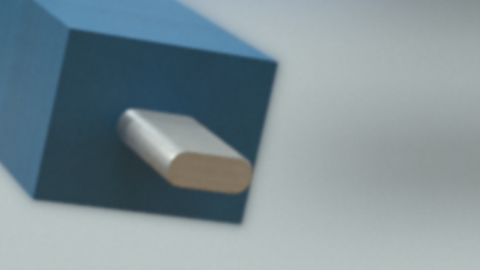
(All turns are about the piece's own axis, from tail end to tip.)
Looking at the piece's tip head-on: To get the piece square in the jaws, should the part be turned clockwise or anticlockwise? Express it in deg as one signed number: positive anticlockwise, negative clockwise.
4
